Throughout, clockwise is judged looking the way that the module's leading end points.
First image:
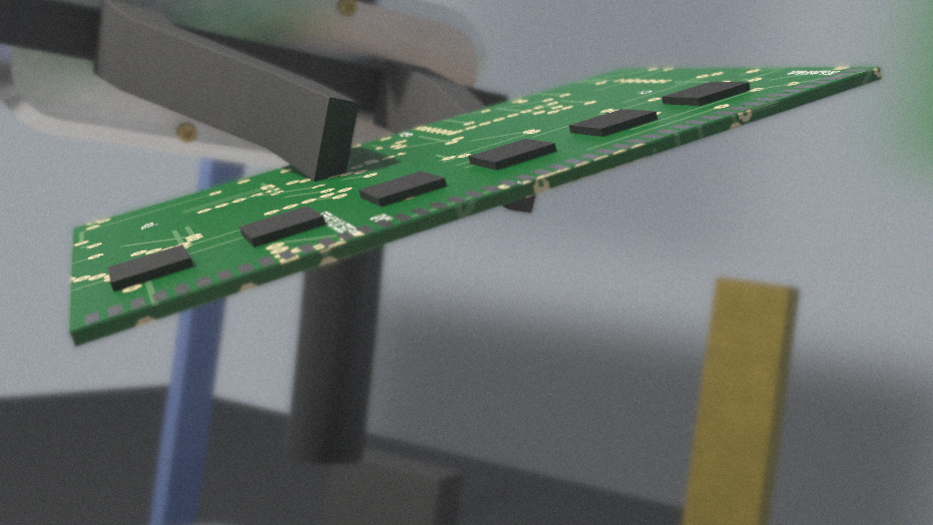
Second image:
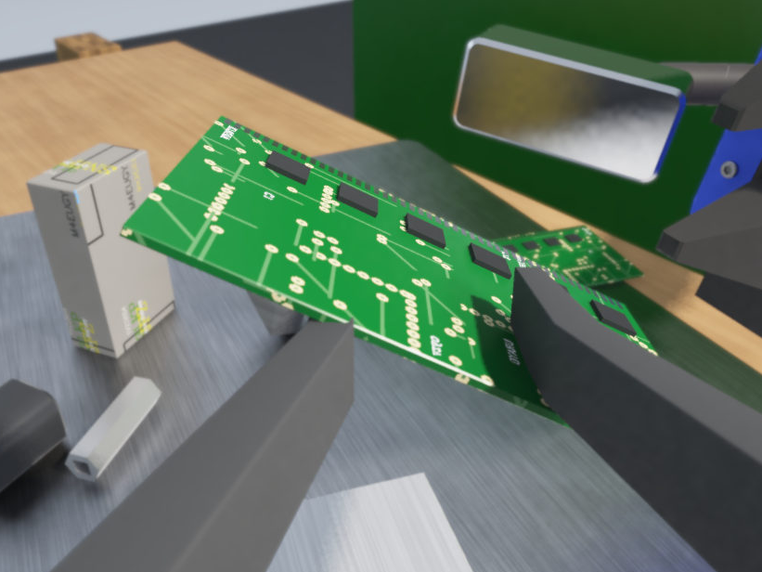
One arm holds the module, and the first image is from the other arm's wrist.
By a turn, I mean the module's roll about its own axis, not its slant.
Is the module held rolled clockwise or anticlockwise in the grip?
clockwise
